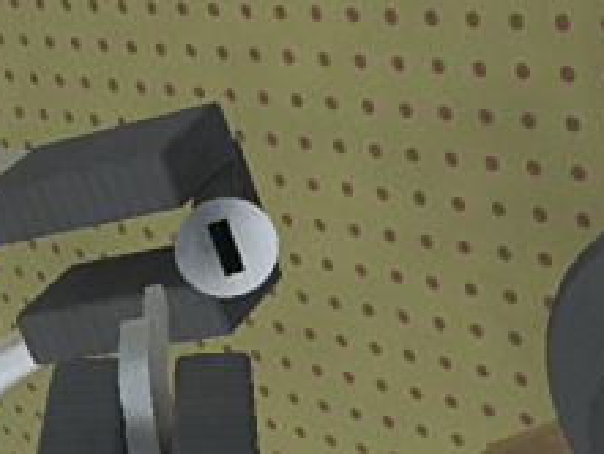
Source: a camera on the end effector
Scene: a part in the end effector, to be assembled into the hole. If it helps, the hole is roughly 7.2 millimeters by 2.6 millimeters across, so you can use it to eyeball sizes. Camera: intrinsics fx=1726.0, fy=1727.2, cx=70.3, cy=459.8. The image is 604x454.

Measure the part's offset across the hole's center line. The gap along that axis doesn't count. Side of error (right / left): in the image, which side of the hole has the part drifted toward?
Left
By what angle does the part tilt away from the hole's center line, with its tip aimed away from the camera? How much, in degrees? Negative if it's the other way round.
-6
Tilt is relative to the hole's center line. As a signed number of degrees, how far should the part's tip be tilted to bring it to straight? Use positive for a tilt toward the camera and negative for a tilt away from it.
-6°
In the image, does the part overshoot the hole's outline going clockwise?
Yes.
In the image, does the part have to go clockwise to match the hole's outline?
No.
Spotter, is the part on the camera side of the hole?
No
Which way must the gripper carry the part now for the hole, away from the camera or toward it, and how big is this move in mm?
Toward the camera, 5.0 mm.
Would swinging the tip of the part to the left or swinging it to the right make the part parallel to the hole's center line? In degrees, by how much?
0 deg
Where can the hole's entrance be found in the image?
(226, 247)
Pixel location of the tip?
(158, 299)
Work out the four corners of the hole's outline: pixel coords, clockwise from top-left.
(206, 224), (226, 217), (246, 270), (225, 277)
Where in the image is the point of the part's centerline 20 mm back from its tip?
(156, 377)
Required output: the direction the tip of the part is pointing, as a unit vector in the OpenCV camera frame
[0.05, -0.51, 0.86]
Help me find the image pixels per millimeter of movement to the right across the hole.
8.3
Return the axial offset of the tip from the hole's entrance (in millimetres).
4.3 mm
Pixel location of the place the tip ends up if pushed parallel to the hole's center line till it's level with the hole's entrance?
(158, 287)
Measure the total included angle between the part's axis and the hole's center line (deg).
6 deg
